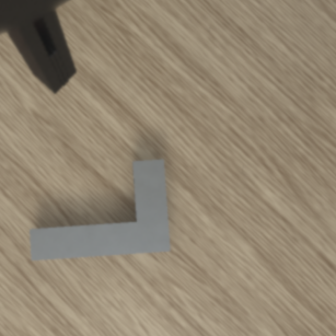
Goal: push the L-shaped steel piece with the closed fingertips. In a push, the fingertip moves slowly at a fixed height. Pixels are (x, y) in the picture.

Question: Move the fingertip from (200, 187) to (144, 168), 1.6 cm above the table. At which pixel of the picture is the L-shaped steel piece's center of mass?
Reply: (115, 225)

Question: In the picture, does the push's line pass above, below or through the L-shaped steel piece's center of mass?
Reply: Above it

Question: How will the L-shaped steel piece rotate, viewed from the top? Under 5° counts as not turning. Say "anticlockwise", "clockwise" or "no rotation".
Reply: anticlockwise
